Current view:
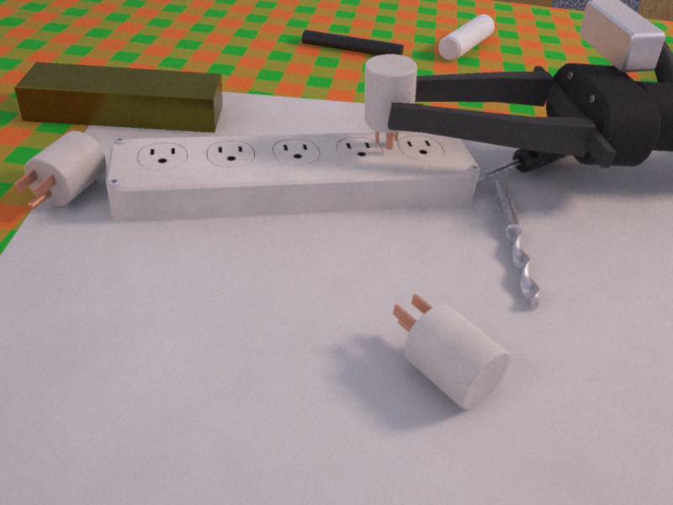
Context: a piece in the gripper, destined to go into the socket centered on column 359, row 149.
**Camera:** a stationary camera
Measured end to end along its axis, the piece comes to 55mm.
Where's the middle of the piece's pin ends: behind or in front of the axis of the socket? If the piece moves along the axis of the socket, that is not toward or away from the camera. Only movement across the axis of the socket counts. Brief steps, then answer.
Bottom at (387, 143), socket at (359, 149)
Gap along the axis ≈ 3.8 mm
Pushed straight in, it lands at (387, 148)
Its miss has a component of 3.7 px away from the viewer
Scale that way ≈ 0.77 px/mm
Offset = 3.7 / 0.77 = 4.8 mm
Final answer: Behind
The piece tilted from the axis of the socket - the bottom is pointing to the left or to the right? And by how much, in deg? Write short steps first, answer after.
Bottom at (387, 143)
50 mm back along its center line: (390, 71)
If it were straight, that would be at (397, 71)
The difference has a component of 7.2 px to the left
At about 1.65 px/mm, that's 7.2 / 1.65 = 4.4 mm
Its back end leans asin(4.4 / 50) = 5° that way, so its bottom points to the right
Final answer: Right, 5°
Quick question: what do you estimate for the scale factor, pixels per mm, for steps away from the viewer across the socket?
0.8
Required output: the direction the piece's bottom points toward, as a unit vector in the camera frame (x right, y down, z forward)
[0.02, 0.78, 0.63]
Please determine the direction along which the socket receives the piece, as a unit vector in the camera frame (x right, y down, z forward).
[-0.07, 0.78, 0.62]
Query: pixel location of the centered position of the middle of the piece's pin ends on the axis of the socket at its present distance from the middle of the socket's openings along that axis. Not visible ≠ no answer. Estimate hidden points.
(360, 144)
